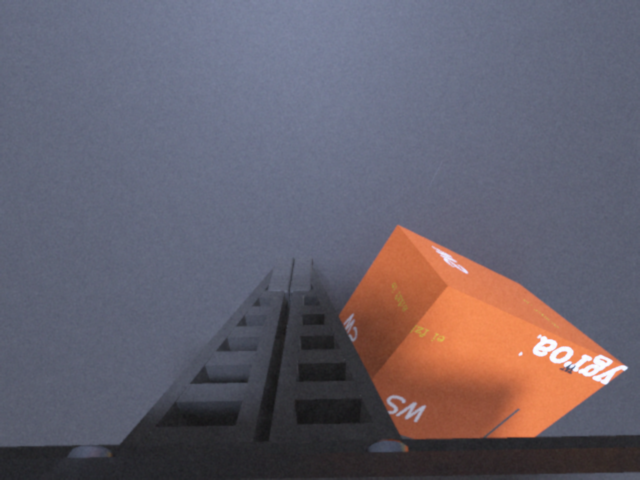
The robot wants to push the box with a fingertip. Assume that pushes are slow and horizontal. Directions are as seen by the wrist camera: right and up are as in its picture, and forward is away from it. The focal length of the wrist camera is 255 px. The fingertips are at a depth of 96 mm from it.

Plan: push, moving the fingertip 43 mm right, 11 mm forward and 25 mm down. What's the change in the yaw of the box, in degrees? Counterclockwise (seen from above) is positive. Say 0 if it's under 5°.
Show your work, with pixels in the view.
The push goes from (295, 269) to (401, 325).
In the view, it goes mostly right.
The center of mass is at (445, 339). Projected to the push's height, it's at (437, 326).
The push's line passes below the center of mass.
Pushing right, below the center of mass, turns it counterclockwise.
Answer: 14
